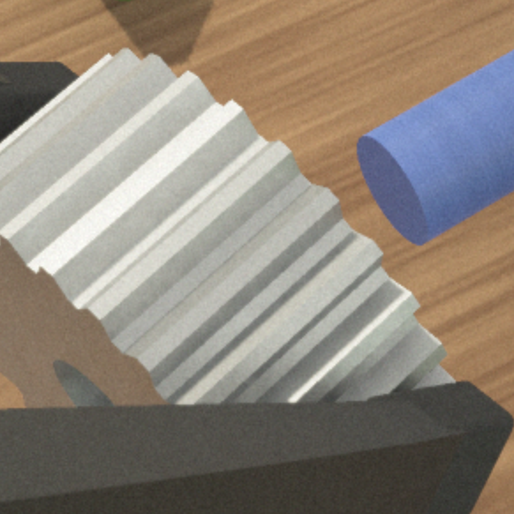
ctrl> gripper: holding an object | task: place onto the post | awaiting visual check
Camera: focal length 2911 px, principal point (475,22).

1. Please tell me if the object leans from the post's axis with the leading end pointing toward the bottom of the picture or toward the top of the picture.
Up

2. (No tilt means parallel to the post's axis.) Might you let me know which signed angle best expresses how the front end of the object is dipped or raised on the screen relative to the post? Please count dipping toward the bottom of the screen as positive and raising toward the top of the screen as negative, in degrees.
-11°

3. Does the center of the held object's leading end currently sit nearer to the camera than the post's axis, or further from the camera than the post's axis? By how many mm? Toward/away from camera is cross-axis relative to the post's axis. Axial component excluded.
1 mm further

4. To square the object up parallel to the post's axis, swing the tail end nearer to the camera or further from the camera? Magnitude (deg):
1° further

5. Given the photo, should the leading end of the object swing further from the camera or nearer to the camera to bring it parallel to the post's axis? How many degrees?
1° nearer

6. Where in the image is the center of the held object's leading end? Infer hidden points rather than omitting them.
(278,256)

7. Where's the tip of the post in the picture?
(392,190)

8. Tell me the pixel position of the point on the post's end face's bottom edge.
(423,244)

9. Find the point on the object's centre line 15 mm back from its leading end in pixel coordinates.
(168,354)

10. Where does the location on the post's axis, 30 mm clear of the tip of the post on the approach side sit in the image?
(140,336)

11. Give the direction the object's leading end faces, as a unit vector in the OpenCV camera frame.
[0.69, -0.61, 0.38]

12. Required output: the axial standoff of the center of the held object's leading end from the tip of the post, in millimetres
14

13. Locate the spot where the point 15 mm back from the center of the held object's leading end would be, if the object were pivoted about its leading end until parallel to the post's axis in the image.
(150,330)

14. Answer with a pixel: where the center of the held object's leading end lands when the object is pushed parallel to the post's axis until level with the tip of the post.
(390,191)
